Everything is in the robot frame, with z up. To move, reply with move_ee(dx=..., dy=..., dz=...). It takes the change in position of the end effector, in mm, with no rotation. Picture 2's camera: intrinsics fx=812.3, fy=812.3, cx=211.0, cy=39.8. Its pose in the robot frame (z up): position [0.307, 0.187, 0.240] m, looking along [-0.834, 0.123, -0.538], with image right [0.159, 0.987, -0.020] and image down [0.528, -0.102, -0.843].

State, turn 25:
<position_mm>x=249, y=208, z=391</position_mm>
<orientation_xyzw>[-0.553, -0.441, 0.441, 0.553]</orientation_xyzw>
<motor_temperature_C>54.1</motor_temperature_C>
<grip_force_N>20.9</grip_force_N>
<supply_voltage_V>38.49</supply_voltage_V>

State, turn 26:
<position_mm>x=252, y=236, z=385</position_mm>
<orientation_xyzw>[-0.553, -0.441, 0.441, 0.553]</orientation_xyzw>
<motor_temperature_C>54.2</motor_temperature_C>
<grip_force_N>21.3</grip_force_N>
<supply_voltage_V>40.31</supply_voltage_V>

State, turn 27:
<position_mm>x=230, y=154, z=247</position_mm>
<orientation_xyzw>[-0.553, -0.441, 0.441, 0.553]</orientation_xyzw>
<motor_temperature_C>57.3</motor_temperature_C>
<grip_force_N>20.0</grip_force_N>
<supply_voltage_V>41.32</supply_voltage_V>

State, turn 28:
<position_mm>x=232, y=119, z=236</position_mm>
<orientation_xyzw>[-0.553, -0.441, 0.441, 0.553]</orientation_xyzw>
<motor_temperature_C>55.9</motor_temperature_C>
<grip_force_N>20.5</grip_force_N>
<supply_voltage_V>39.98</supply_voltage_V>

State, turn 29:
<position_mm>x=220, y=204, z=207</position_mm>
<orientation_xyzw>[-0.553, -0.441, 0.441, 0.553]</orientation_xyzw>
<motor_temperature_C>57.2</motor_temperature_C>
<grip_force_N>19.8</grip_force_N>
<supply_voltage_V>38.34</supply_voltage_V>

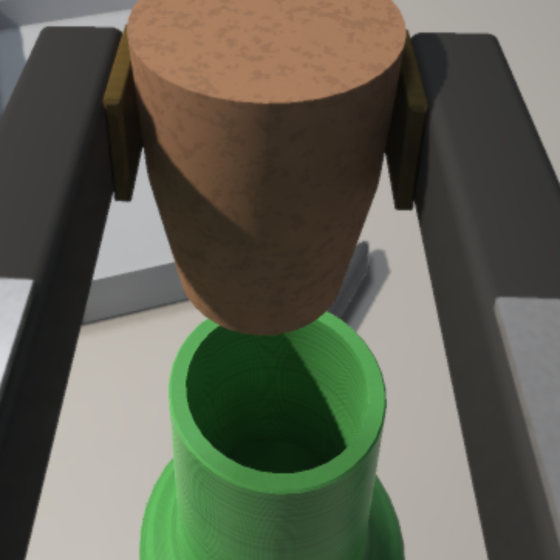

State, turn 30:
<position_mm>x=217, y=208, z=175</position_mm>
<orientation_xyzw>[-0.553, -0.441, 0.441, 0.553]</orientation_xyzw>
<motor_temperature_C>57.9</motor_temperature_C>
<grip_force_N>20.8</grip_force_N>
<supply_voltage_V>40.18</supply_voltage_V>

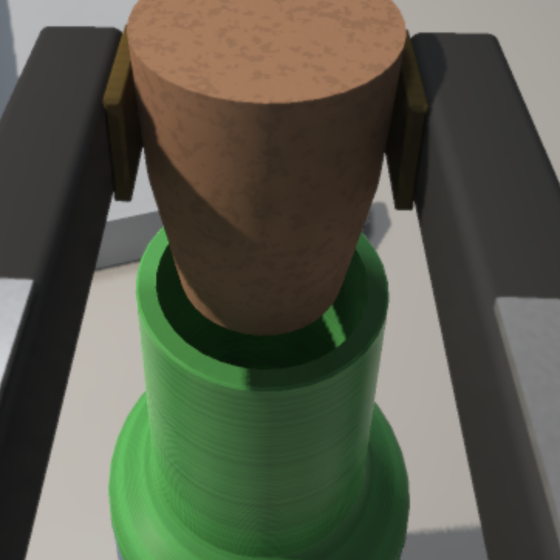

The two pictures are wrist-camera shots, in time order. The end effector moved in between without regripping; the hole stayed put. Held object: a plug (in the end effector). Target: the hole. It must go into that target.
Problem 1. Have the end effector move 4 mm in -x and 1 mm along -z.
move_ee(dx=-4, dy=0, dz=-1)
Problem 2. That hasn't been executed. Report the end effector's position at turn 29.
x=220, y=204, z=207
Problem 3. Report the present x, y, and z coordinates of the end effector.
x=217, y=208, z=175
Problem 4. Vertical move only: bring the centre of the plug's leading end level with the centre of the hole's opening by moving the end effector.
move_ee(dx=0, dy=0, dz=-2)
